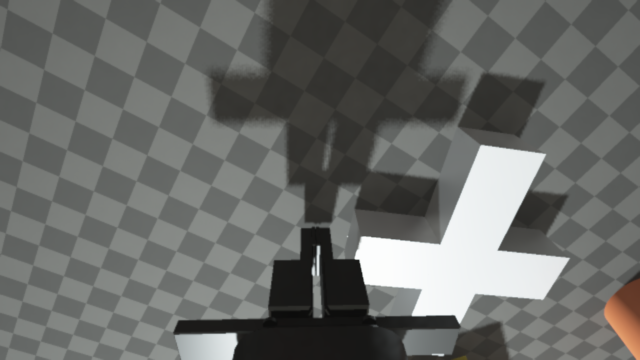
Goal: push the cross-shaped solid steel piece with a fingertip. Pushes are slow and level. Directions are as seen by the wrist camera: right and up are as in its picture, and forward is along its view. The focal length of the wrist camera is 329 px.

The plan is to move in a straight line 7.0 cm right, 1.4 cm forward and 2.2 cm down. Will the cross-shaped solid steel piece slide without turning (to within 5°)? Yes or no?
No

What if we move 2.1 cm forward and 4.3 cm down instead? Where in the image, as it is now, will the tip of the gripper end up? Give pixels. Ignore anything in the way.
(315, 309)

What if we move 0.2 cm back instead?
(315, 241)

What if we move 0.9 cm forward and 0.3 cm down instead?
(315, 243)

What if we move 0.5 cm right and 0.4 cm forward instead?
(324, 239)

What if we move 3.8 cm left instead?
(240, 241)

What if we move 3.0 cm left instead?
(256, 241)
